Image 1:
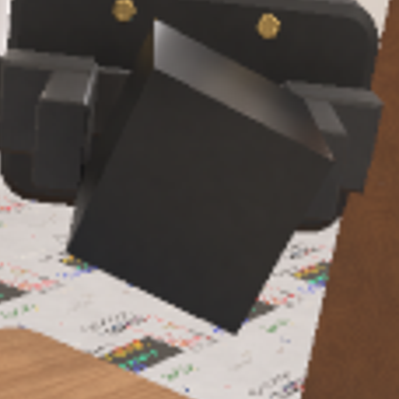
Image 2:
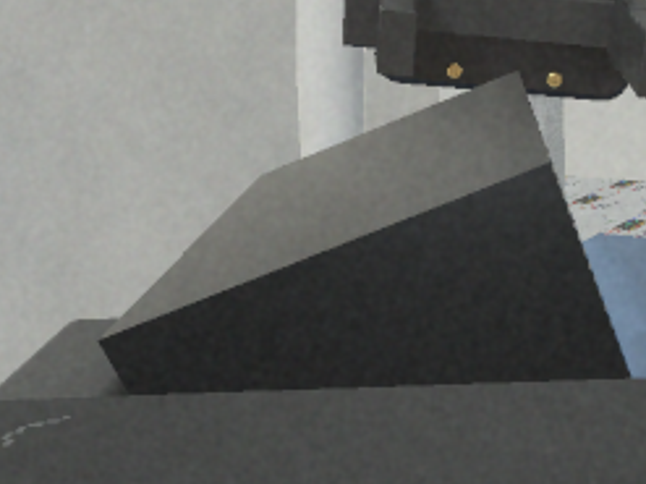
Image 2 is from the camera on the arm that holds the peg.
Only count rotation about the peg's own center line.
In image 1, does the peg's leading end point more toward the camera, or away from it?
toward

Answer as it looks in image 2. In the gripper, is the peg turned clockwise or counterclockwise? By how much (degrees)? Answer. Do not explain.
counterclockwise, 20°

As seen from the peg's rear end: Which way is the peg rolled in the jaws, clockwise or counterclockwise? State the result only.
counterclockwise

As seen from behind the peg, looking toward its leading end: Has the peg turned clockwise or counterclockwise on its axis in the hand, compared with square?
counterclockwise

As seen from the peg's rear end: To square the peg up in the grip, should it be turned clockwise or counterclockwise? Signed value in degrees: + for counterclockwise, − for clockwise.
-20
